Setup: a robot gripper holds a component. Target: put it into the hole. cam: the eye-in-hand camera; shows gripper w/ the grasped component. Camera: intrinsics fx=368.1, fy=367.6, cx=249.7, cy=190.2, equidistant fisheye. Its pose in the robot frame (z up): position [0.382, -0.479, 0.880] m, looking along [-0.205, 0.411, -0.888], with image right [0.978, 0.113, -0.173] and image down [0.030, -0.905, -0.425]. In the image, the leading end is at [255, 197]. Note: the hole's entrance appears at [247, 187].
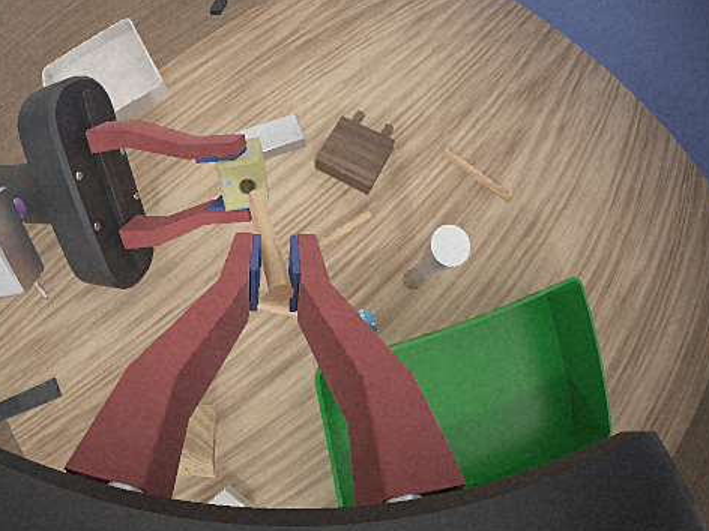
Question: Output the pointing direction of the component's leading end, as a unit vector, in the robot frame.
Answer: [-0.30, 0.72, -0.63]

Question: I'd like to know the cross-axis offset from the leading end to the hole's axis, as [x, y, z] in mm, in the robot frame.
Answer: [-3.8, -0.1, 1.0]

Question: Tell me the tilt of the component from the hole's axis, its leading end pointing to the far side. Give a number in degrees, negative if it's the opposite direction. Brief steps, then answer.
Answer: Leading end at [255, 197]
50 mm back along its center line: [271, 256]
If it were straight, that would be at [253, 255]
The difference has a component of 1.5 px to the far side
At about 2.46 px/mm, that's 1.5 / 2.46 = 0.6 mm
Its rear end leans asin(0.6 / 50) = 1° that way, so its leading end points to the near side
Answer: -1

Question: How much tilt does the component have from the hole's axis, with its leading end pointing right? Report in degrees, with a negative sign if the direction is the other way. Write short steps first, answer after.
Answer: Leading end at [255, 197]
50 mm back along its center line: [271, 256]
If it were straight, that would be at [253, 255]
The difference has a component of 18.3 px right
At about 2.93 px/mm, that's 18.3 / 2.93 = 6.2 mm
Its rear end leans asin(6.2 / 50) = 7° that way, so its leading end points left
Answer: -7

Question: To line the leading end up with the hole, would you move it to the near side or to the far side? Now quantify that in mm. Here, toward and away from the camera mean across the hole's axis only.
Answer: 0.3 mm to the near side

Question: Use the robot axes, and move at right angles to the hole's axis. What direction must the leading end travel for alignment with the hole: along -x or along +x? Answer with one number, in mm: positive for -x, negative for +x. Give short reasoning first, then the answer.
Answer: Move right ≈ -3.9 mm, along [0.98, 0.06, -0.19]
Move to the far side ≈ -0.3 mm, along [-0.10, -0.68, -0.72]
x: -3.9 × 0.98 + -0.3 × -0.1 = -3.8 mm
Answer: 3.8

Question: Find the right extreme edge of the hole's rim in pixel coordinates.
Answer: [255, 187]

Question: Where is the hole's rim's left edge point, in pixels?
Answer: [239, 186]

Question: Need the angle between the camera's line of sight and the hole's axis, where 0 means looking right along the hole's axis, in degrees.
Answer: 22

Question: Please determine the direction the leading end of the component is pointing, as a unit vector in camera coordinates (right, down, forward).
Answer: [-0.10, -0.40, 0.91]

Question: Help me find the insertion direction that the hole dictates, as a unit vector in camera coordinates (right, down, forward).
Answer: [0.02, -0.38, 0.92]

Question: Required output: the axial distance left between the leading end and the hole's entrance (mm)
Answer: 11.3

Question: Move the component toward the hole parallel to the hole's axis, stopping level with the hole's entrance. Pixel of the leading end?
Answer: [255, 187]

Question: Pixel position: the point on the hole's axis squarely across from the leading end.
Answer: [246, 196]
